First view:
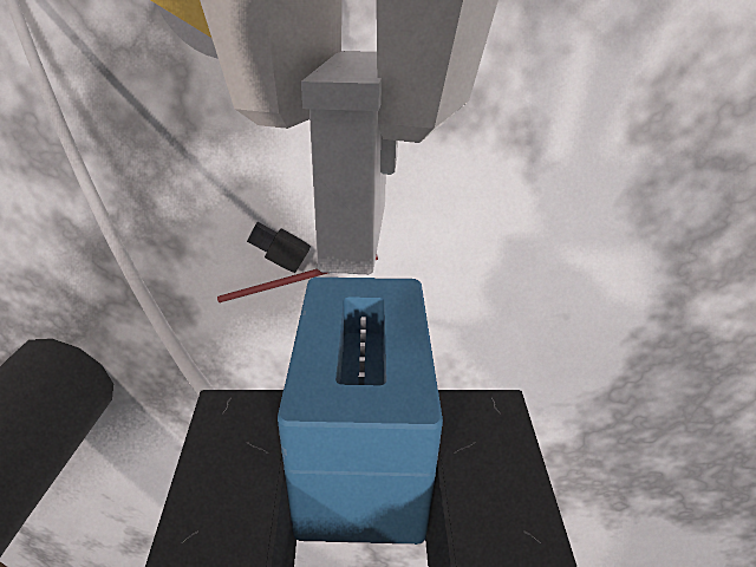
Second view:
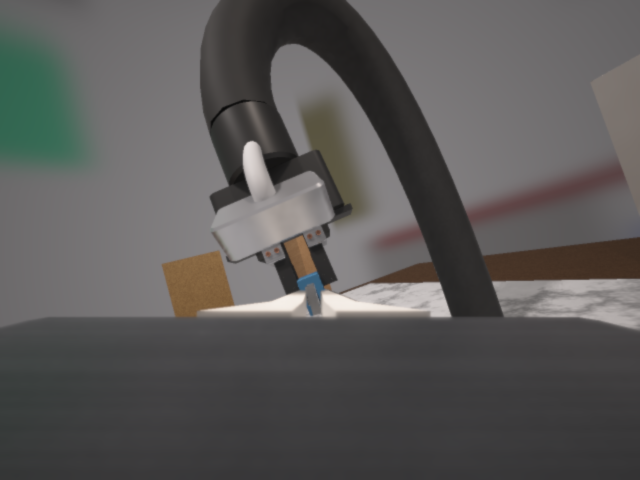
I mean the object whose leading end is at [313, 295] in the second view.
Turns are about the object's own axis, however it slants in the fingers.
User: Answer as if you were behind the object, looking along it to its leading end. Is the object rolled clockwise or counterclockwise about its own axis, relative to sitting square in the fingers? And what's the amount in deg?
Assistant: 17° counterclockwise
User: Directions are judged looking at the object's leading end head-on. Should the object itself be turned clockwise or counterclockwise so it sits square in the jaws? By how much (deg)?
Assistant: 17° counterclockwise
